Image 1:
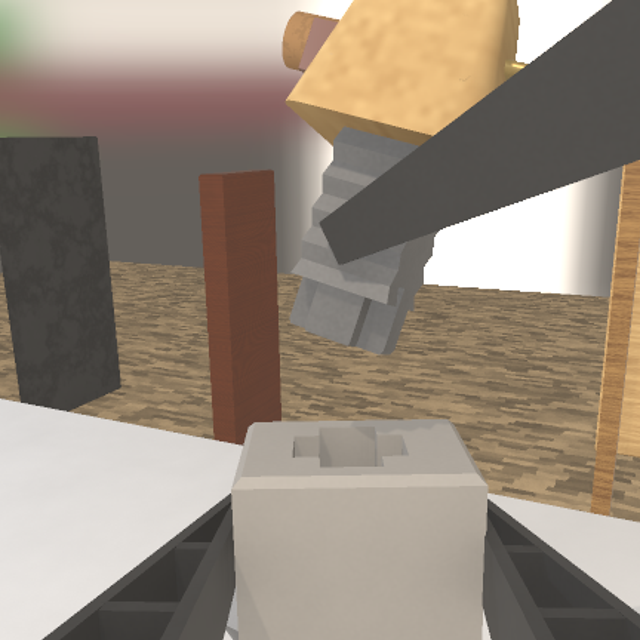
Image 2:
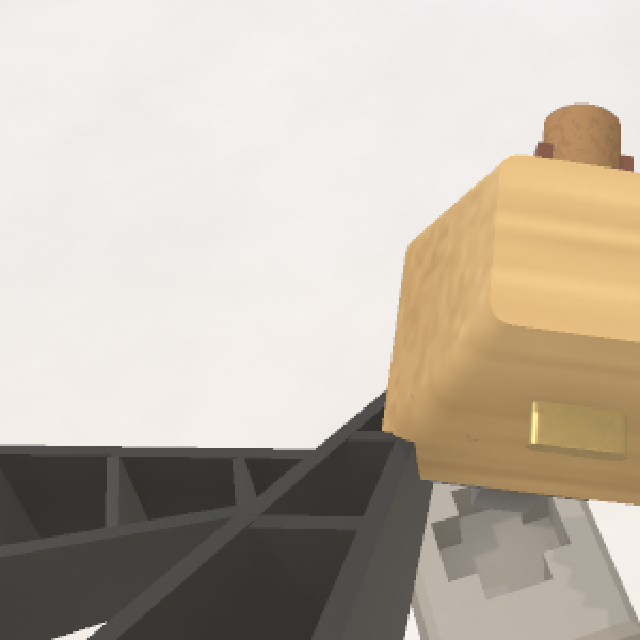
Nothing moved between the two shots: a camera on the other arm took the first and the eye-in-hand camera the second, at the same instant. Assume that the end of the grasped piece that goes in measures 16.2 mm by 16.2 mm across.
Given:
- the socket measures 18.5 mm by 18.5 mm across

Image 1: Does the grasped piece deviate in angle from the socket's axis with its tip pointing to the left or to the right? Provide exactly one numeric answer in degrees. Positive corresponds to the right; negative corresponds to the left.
-19
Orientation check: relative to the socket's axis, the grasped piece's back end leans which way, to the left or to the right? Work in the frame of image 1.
right
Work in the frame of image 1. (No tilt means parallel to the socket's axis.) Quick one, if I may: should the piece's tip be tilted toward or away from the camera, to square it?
Away
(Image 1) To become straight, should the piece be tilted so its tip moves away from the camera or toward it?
It should be tilted so its tip moves away from the camera.
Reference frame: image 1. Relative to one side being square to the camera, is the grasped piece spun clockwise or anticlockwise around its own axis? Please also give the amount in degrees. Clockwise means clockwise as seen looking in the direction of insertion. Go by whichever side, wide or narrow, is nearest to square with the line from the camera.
clockwise, 16 degrees
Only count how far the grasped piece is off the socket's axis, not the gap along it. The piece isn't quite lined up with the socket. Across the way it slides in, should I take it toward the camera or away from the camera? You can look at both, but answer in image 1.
toward
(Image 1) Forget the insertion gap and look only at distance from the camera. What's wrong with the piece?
Too far from the camera.
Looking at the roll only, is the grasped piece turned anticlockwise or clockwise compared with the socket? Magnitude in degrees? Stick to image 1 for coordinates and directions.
clockwise, 20 degrees
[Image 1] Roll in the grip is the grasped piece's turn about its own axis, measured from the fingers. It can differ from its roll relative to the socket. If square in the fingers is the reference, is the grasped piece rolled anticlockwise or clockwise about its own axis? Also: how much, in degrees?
clockwise, 2 degrees
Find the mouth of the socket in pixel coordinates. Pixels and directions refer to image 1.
[349, 445]
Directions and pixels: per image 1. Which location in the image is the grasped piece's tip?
[340, 339]
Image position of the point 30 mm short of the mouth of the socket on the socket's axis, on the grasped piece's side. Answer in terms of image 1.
[347, 263]
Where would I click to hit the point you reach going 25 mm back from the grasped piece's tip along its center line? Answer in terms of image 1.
[390, 188]
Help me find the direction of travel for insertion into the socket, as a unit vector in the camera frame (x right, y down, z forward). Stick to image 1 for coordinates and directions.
[0.02, 0.97, 0.23]
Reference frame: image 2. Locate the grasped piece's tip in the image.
[502, 452]
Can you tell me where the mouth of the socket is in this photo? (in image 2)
[500, 533]
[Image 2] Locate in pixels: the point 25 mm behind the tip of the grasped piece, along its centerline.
[539, 382]
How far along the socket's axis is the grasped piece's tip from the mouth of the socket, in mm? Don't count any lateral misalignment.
17.7 mm
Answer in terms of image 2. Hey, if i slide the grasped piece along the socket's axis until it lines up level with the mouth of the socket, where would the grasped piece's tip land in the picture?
[507, 523]
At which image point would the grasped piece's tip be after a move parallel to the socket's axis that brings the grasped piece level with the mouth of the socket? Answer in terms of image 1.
[341, 442]
